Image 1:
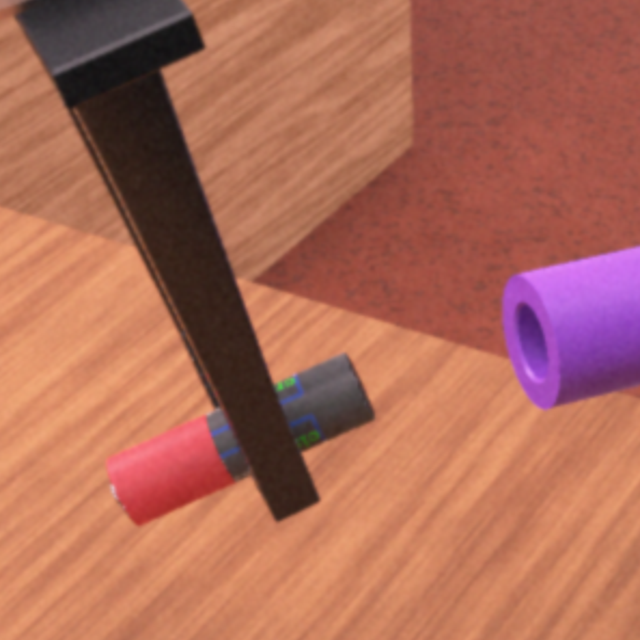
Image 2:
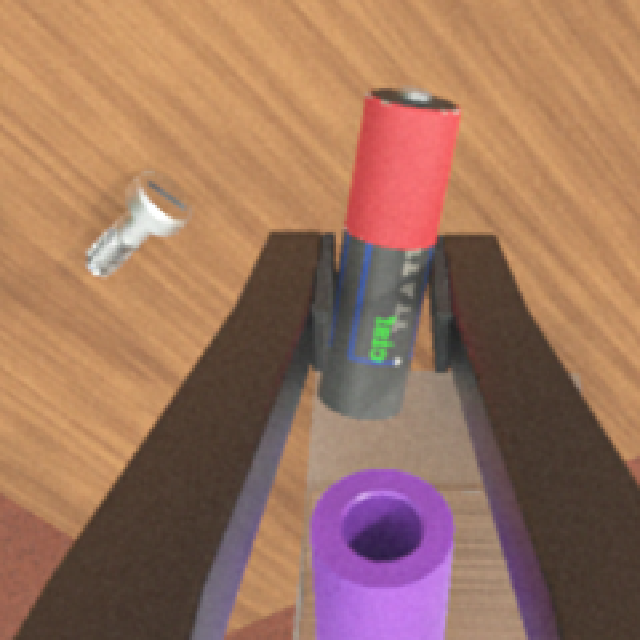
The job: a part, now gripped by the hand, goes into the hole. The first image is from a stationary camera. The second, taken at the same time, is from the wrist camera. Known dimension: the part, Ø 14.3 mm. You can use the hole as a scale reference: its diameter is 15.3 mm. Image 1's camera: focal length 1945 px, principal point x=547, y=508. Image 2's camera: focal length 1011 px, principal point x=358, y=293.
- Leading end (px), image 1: x=361, y=385
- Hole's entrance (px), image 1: x=530, y=342
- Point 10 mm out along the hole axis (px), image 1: x=484, y=353
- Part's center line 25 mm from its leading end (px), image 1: x=241, y=439
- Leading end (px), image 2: x=359, y=400
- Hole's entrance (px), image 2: x=382, y=525
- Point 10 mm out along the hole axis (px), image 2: x=383, y=492
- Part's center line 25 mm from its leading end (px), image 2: x=385, y=258
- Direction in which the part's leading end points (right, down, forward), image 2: [-0.16, 0.92, 0.36]
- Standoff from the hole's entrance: 37.5 mm
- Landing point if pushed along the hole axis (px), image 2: x=359, y=536
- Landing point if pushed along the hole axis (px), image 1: x=539, y=342
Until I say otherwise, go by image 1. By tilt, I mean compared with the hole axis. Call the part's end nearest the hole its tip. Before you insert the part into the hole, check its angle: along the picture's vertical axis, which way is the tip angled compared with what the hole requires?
Up
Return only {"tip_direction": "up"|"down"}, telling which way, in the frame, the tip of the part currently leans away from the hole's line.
{"tip_direction": "up"}
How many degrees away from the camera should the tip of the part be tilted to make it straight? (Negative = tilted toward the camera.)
19.3°
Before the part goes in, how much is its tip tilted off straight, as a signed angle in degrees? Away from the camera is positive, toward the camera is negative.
-19.3°
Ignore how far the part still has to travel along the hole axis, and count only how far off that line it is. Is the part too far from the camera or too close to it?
Too close to the camera, by 4.9 mm.
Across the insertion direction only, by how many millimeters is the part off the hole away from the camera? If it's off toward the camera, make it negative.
-4.9 mm
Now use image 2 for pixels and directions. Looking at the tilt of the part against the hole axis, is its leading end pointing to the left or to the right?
Left
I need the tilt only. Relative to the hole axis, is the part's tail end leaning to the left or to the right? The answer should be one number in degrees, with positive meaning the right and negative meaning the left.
8.9
